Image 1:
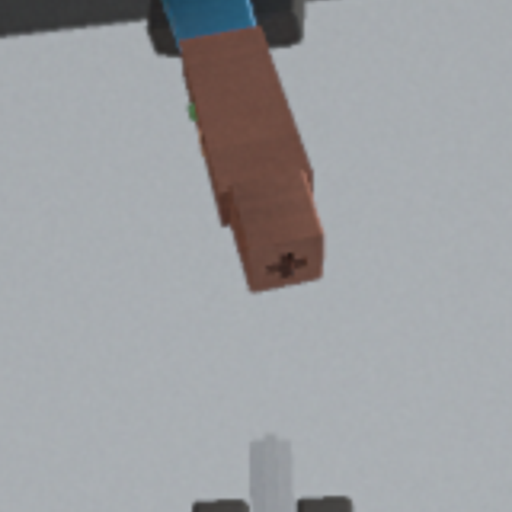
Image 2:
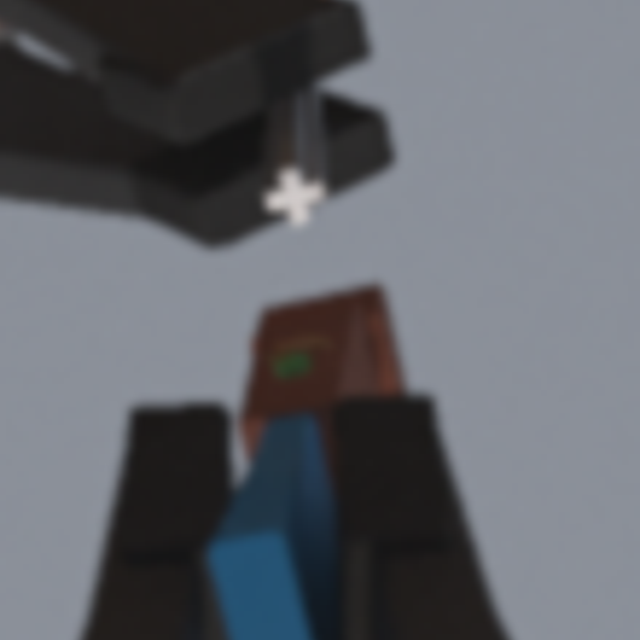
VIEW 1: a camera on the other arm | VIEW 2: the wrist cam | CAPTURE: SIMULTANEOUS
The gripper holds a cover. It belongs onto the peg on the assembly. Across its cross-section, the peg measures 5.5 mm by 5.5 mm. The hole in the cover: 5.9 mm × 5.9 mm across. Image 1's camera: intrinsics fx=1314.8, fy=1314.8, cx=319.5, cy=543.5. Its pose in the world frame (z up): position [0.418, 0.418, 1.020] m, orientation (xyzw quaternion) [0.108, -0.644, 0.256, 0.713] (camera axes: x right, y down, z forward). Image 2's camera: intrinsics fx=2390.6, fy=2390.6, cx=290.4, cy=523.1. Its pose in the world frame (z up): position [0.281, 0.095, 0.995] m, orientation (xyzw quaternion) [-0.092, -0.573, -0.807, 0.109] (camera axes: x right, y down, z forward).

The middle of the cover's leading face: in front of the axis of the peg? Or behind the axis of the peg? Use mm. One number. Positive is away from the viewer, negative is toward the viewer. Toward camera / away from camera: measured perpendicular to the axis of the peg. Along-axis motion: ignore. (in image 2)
2.5
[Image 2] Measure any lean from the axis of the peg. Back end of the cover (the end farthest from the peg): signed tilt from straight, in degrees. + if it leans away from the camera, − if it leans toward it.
-12°
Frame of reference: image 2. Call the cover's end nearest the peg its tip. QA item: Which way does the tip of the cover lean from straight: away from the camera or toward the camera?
The tip leans 12° away from the camera.
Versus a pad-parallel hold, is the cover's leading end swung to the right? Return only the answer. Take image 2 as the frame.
yes
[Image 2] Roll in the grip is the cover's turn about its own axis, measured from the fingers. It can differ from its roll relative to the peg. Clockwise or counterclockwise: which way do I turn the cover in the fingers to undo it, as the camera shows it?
clockwise
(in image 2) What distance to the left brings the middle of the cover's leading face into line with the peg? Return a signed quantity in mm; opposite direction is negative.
3.3
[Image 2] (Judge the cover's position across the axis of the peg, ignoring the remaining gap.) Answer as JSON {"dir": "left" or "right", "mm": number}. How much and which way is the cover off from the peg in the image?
{"dir": "right", "mm": 3.3}
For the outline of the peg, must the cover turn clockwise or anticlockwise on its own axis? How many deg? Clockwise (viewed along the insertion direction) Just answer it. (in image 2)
0°
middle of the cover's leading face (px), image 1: (286, 266)
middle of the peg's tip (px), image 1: (270, 443)
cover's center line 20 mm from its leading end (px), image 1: (252, 153)
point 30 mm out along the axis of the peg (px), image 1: (264, 251)
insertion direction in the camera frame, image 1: [0.04, 0.92, -0.40]
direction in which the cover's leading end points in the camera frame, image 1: [0.26, 0.90, -0.36]
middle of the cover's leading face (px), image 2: (335, 355)
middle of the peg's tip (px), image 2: (294, 197)
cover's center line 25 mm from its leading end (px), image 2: (318, 436)
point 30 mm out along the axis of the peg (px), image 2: (296, 333)
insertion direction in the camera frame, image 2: [0.00, -0.51, 0.86]
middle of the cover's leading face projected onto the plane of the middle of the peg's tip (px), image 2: (329, 219)
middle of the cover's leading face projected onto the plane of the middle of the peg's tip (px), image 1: (294, 452)
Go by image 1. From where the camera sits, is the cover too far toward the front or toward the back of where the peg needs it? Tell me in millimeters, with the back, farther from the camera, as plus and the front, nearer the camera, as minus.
+2.8 mm
